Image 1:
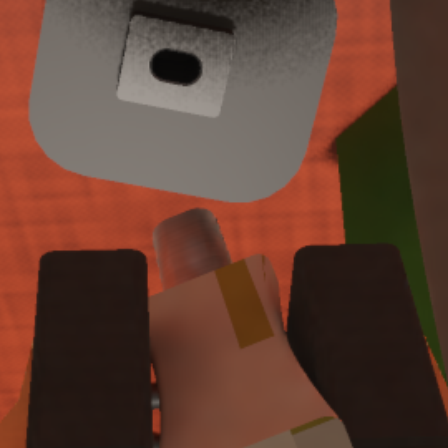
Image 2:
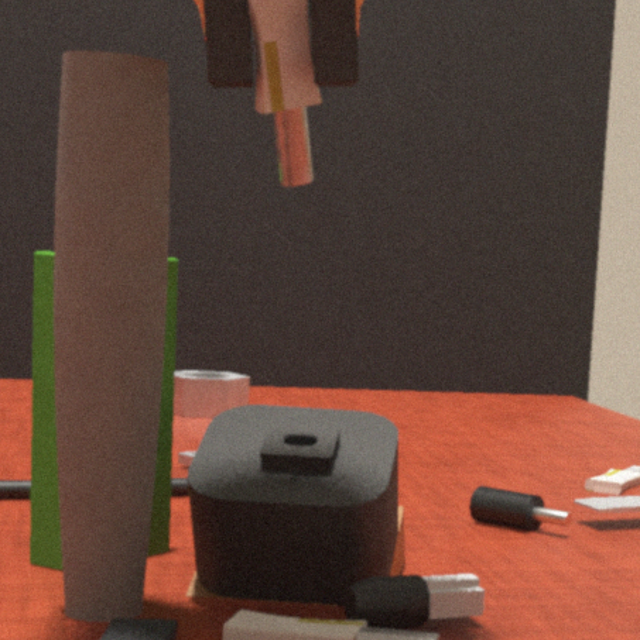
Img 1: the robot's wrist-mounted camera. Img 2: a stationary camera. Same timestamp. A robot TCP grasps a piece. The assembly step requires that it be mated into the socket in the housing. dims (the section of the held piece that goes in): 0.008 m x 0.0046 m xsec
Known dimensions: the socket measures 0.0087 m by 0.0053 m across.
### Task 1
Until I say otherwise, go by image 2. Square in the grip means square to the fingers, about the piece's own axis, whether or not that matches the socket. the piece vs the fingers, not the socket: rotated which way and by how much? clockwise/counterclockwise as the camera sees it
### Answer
counterclockwise, 21°

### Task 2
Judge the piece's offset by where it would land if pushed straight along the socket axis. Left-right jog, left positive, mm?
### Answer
2 mm

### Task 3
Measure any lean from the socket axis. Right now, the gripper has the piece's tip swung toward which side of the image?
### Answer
Right

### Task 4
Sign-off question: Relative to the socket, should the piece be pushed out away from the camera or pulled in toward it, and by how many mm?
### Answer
In toward the camera, 4 mm

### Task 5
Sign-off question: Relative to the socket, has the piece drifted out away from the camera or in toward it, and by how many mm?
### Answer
Out away from the camera, 4 mm

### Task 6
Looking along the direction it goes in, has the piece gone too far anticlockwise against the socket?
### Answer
Yes

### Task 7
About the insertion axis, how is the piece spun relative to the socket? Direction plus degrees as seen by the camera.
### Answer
CCW 33°

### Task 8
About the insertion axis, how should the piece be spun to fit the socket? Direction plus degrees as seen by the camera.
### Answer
CW 33°
